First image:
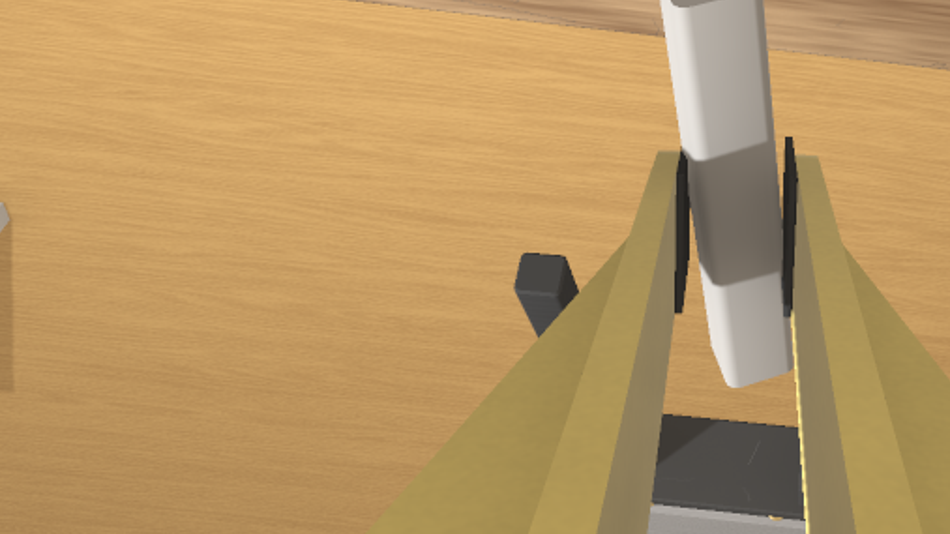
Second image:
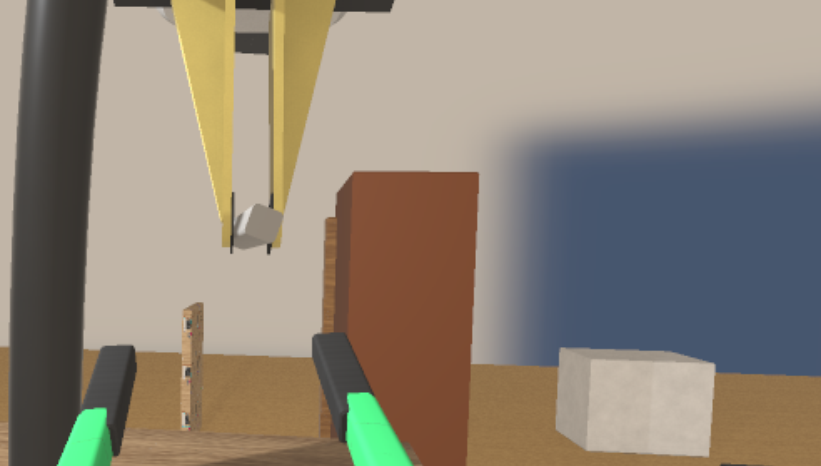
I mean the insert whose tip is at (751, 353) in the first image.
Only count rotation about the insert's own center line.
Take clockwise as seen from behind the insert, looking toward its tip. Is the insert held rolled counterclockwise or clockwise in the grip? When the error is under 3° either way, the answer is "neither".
counterclockwise
